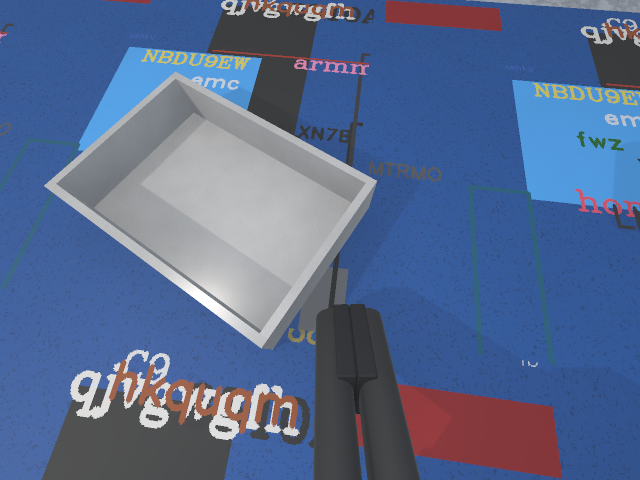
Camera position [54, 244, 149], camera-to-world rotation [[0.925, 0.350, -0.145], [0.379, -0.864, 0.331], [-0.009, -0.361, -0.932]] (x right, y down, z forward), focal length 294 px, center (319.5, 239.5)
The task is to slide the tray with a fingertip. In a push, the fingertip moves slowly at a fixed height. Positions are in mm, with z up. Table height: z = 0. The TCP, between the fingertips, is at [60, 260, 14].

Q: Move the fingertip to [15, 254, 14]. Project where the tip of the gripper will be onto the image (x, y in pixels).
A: [251, 298]

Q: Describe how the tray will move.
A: It slides, and turns clockwise by about 15° (seen from above).

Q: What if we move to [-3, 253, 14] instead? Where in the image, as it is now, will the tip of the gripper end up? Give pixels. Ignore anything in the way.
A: [216, 286]

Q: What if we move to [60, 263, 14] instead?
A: [349, 318]
